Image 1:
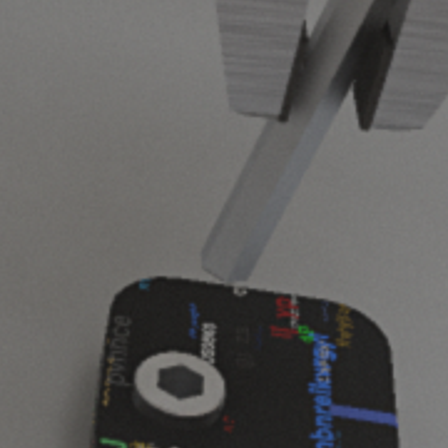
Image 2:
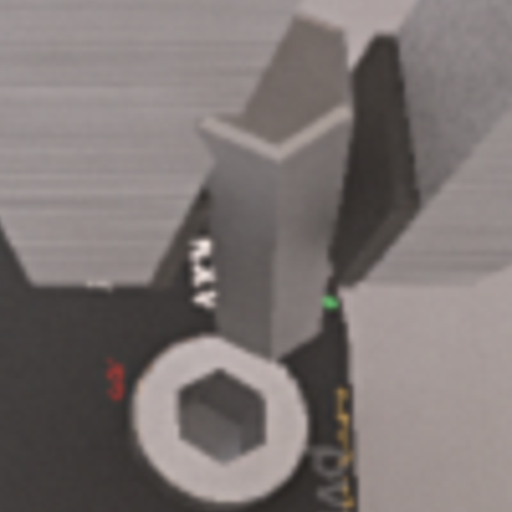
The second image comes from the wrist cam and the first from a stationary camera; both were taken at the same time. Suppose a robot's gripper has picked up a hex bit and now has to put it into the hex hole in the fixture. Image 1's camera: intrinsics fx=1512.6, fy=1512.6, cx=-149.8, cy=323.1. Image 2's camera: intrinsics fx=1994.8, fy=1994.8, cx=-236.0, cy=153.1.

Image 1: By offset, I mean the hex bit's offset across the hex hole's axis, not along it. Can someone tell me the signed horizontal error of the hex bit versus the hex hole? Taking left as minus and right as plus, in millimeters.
+2 mm

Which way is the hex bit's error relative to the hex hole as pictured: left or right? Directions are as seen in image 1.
Right

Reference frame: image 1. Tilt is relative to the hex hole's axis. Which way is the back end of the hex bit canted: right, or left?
It's canted right.

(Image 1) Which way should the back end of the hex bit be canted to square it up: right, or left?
It should be canted left.

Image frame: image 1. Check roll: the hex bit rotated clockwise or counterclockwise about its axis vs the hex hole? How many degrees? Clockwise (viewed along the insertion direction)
4° counterclockwise

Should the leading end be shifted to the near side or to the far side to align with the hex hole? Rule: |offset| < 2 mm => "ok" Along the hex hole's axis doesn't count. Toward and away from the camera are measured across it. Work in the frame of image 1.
ok

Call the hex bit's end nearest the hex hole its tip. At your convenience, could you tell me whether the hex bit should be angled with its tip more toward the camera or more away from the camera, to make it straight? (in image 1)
Away

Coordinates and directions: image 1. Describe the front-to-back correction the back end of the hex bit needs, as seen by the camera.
Leaning toward the camera
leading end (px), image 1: (222, 269)
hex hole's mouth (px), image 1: (180, 381)
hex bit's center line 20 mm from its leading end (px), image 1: (276, 165)
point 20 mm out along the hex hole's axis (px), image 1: (201, 294)
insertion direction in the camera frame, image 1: [-0.02, 0.74, 0.68]
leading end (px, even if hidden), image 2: (265, 309)
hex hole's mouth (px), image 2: (221, 416)
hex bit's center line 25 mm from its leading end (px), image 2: (267, 235)
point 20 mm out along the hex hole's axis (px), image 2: (273, 347)
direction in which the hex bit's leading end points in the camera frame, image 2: [0.23, 0.27, 0.94]
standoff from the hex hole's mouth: 27 mm
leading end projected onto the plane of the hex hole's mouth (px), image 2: (197, 404)
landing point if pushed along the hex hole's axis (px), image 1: (193, 387)
